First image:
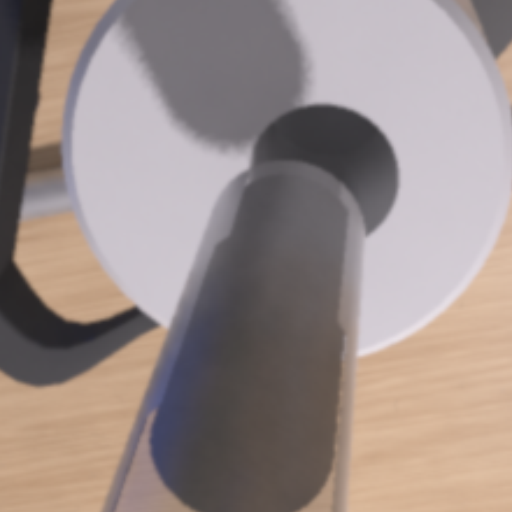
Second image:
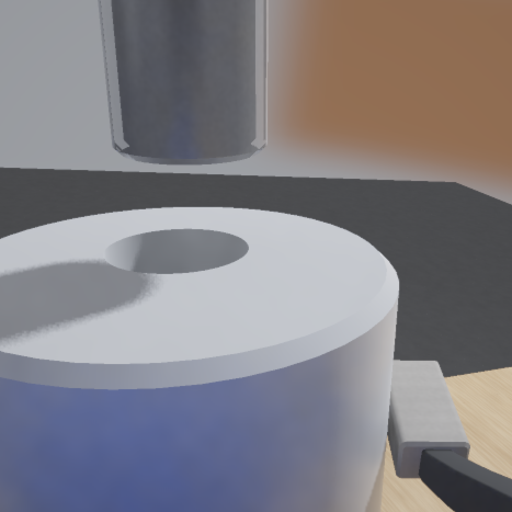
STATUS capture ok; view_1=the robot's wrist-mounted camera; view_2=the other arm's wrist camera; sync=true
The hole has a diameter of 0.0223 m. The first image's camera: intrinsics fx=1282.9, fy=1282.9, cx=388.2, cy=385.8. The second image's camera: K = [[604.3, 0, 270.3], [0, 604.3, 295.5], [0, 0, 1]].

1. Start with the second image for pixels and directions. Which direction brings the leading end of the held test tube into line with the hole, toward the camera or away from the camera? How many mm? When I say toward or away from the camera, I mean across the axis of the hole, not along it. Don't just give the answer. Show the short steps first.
The second image: tip at [191, 150], hole at [177, 248]
The first image: tip at [287, 232], hole at [323, 178]
Let g be the gap along the axis, d the offset away from the second image's camera, and s the offset to the right in the second image
s ≈ 2.9 mm
In the second image it looks 13.5 mm out along the axis: 0.95 g + 0.31 d = 13.5
In the first image it looks -4.5 mm across the axis (right is positive): 1.0 d - 0.03 s = -4.5
Solving: g = 15.7 mm, d = -4.4 mm
=> away, 4.4 mm
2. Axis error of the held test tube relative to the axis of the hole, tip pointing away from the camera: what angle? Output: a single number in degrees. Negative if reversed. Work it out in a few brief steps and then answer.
If it were straight, the held test tube would be seen about 81° from end-on
It's seen about 79° from end-on
Its rear end leans 81 - 79 = 2° toward the camera, so its tip points away from the camera
=> 2
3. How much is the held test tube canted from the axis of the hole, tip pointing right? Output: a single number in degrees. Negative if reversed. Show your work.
Tip at [191, 150]
10 mm back along its center line: [187, 74]
If it were straight, that would be at [186, 73]
The difference has a component of 0.6 px right
At about 7.61 px/mm, that's 0.6 / 7.61 = 0.1 mm
Its rear end leans asin(0.1 / 10) = 1° that way, so its tip points left
=> -1
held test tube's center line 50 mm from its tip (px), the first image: [250, 411]
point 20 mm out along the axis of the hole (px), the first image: [320, 227]
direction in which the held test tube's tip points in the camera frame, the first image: [0.01, -0.47, 0.88]
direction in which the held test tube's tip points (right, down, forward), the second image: [-0.01, 0.91, 0.41]
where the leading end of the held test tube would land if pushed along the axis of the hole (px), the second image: [196, 257]
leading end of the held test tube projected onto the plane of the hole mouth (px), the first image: [292, 194]
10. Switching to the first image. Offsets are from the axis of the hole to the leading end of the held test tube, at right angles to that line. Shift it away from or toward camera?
Toward
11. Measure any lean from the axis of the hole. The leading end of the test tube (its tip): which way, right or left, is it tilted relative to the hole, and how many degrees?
Right, 2°
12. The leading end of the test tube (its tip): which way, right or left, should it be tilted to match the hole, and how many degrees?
Left, 2°
